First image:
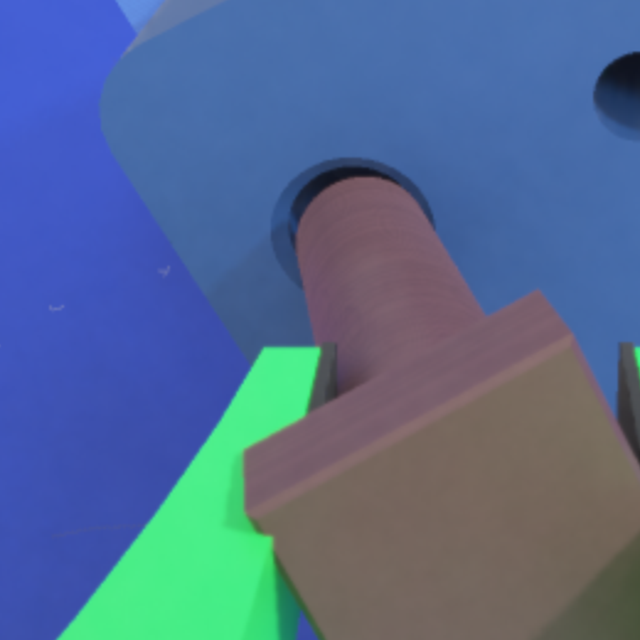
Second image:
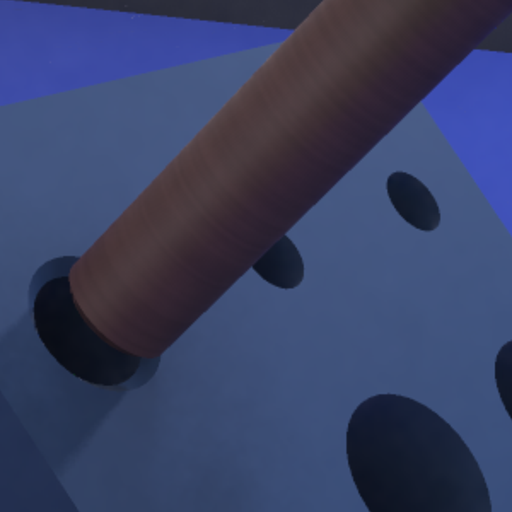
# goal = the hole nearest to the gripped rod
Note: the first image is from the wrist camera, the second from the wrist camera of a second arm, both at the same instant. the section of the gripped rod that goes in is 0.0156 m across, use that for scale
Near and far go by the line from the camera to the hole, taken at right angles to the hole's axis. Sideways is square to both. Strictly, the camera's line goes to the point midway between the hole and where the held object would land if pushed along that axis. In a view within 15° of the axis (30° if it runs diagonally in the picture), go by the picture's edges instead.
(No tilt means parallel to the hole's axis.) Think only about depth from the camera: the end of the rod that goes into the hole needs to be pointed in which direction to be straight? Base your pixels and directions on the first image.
Toward the camera

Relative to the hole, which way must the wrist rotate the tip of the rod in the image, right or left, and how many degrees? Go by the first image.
Right, 8 degrees

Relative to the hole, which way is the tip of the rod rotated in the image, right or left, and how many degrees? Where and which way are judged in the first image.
Left, 8 degrees

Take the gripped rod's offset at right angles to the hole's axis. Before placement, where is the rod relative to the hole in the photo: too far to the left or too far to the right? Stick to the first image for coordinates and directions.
It's too far to the right.
